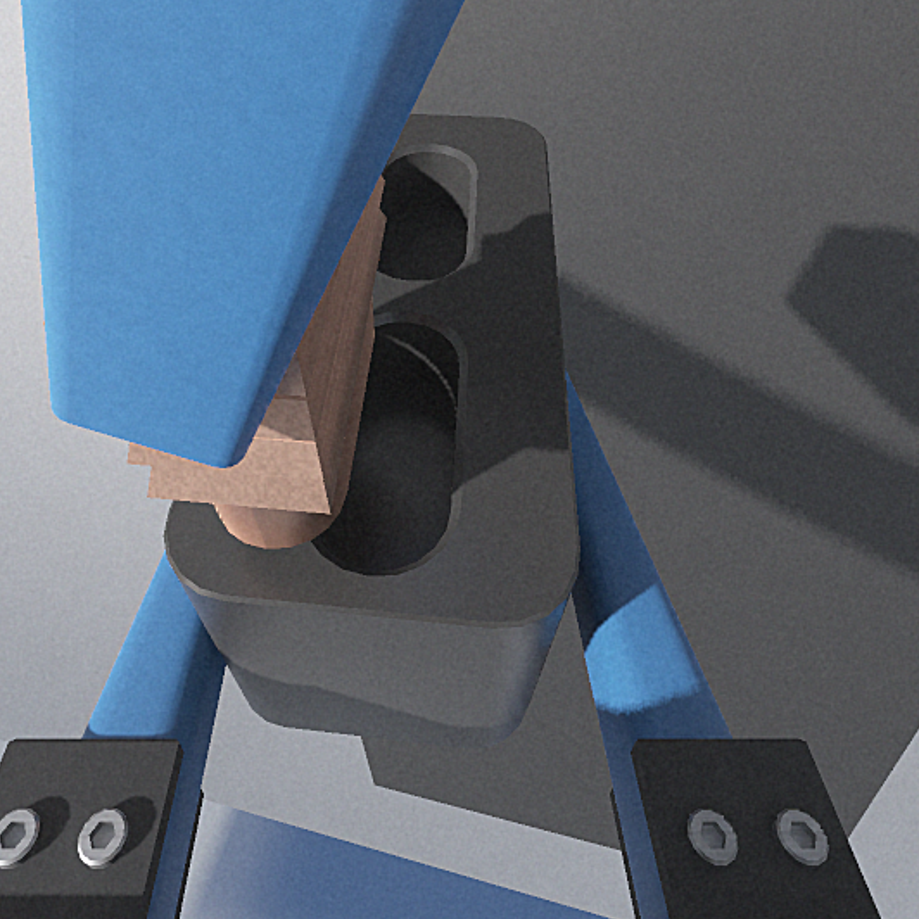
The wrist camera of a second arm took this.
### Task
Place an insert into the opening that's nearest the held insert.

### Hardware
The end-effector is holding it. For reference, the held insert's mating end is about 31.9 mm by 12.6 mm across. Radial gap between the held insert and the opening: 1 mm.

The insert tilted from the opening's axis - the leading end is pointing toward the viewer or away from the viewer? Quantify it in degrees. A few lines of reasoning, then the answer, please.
If it were straight, the insert would be seen about 38° from end-on
It's seen about 36° from end-on
Its tail end leans 38 - 36 = 2° toward the viewer, so its leading end points away from the viewer
So: away, 2°

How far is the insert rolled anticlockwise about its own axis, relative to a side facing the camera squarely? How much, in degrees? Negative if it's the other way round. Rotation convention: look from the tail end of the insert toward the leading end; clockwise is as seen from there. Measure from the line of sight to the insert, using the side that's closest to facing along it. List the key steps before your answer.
Across its leading end, its midline runs from [250, 407] to [360, 415]
Square to the camera, that would run from [248, 424] to [359, 398]
So it's rolled about 21° clockwise
So: -21

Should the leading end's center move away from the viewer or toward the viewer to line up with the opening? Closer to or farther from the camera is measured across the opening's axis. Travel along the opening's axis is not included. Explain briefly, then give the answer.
Leading end at [304, 411], opening at [391, 422]
Gap along the axis ≈ 5.1 mm
Pushed straight in, it lands at [310, 438]
Its miss has a component of 5.8 px toward the viewer
Scale that way ≈ 7.29 px/mm
Offset = 5.8 / 7.29 = 0.8 mm
So: away

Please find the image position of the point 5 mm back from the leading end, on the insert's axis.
[298, 382]

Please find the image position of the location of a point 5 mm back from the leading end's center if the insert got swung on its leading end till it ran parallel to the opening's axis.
[299, 381]
